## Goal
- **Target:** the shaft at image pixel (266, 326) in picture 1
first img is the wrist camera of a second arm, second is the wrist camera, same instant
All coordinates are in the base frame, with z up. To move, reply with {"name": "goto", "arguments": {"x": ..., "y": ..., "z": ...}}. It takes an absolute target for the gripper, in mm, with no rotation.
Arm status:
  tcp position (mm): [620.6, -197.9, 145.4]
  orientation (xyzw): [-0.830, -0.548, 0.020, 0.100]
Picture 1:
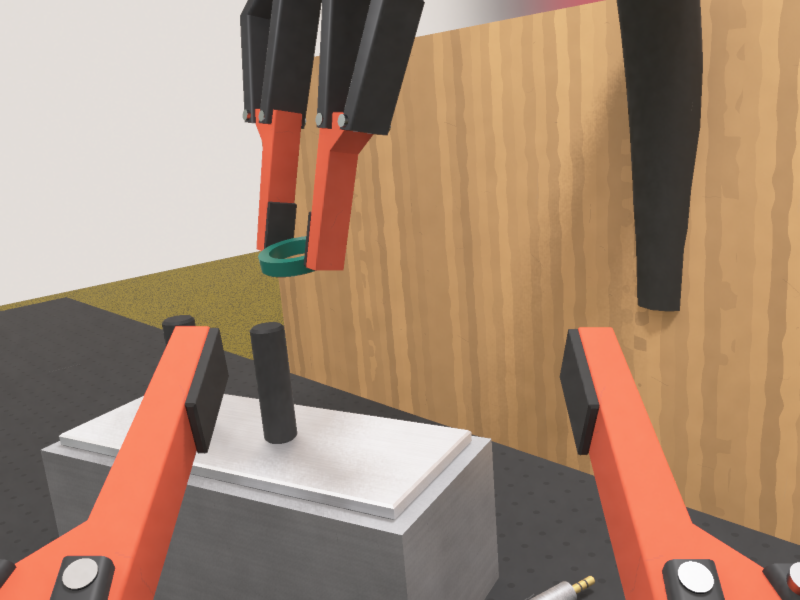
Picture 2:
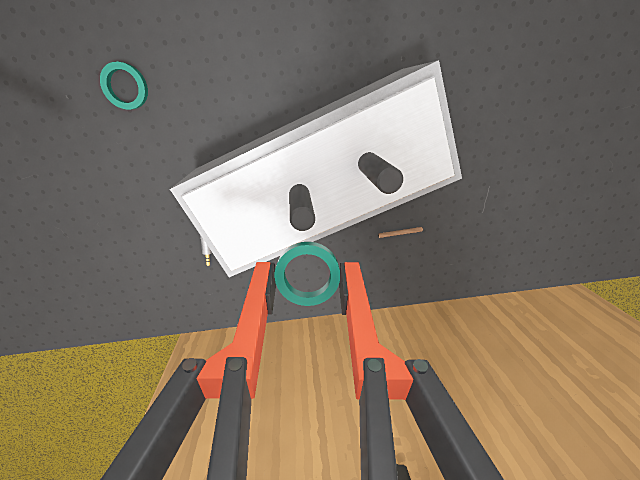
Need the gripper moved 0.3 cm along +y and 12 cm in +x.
{"name": "goto", "arguments": {"x": 740.6, "y": -194.9, "z": 145.4}}
